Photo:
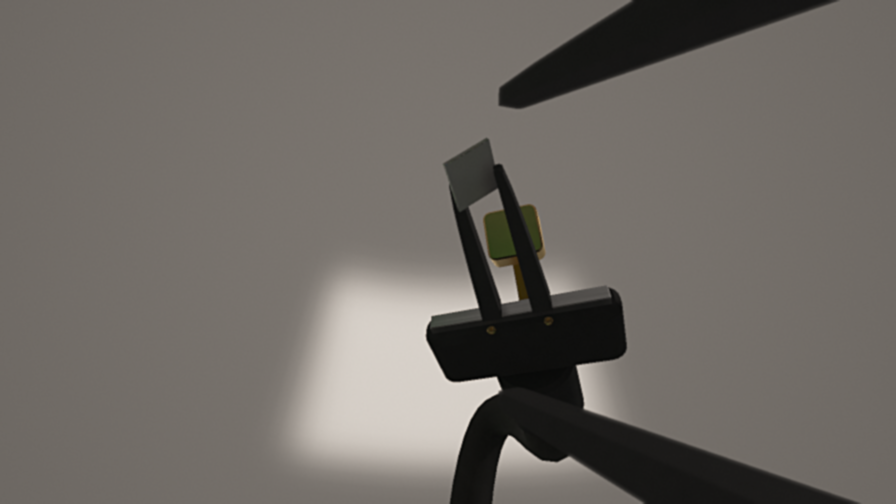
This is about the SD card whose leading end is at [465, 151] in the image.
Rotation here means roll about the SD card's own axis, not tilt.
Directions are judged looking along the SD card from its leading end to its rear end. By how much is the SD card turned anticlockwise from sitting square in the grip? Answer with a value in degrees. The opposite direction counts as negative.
28.9
